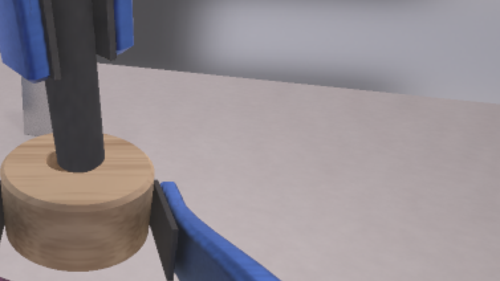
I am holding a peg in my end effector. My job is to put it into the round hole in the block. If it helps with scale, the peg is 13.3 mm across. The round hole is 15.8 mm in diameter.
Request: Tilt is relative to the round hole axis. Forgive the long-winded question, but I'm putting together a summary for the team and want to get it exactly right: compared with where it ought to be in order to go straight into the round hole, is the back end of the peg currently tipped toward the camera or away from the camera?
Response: Toward
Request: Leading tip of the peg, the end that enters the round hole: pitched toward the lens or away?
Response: Away
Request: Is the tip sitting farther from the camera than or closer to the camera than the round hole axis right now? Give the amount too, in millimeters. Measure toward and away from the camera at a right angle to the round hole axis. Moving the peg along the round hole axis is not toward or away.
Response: 21 mm closer
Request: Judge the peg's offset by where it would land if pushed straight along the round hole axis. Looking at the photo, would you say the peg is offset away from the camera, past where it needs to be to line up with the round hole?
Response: No
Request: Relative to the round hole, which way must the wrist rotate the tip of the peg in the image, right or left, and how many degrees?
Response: Left, 6.3 degrees
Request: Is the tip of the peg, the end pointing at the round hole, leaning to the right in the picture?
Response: Yes
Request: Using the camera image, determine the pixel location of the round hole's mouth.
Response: (70,158)
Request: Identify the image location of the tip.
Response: (81,161)
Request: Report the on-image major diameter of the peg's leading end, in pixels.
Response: 39
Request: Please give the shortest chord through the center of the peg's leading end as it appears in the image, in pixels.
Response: 22
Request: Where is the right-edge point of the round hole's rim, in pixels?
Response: (94,158)
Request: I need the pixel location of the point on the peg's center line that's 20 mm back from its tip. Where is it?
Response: (73,96)
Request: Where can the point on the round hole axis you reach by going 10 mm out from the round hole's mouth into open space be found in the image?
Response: (70,131)
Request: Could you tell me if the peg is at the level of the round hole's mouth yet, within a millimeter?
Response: No
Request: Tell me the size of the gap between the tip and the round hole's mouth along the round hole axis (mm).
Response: 11
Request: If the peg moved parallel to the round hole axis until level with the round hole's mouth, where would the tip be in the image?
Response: (81,194)
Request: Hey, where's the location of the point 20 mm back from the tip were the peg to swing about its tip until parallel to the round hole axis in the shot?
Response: (82,93)
